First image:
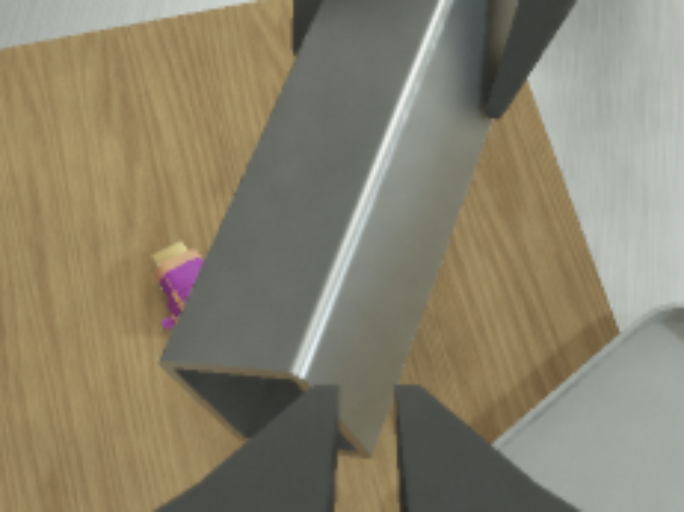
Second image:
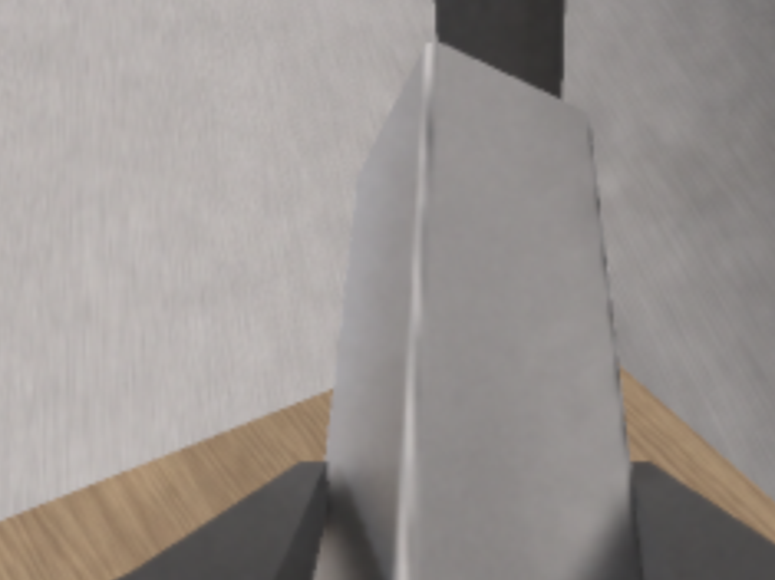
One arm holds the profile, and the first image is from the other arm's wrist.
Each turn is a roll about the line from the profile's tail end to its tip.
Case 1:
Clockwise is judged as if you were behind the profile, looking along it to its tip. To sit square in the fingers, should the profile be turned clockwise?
No
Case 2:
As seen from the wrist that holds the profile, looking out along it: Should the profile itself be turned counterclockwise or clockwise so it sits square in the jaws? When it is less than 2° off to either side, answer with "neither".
Counterclockwise
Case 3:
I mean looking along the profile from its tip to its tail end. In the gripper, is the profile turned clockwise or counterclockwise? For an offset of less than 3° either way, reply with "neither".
Counterclockwise
